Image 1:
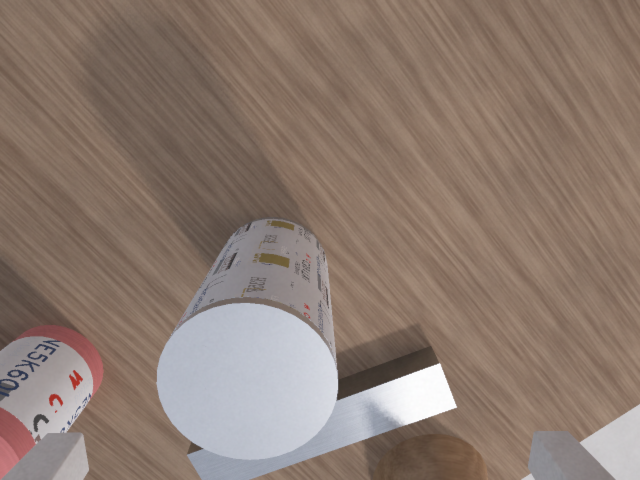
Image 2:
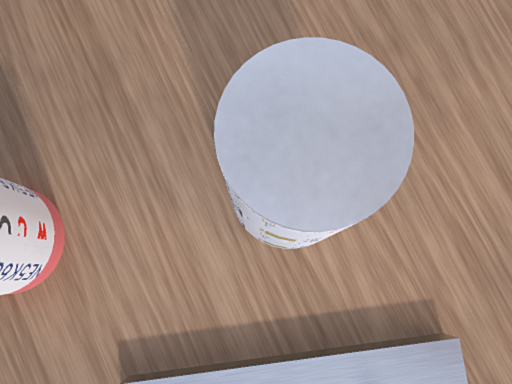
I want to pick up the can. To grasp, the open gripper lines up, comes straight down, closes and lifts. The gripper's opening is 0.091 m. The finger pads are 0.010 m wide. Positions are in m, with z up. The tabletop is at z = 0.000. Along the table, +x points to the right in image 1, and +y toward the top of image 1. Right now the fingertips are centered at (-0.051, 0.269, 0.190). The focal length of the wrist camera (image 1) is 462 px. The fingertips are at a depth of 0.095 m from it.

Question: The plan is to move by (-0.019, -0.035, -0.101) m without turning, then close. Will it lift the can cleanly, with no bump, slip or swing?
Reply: Yes

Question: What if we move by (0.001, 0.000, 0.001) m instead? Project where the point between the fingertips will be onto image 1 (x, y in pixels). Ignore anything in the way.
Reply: (317, 454)

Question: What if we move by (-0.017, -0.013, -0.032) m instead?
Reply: (250, 406)
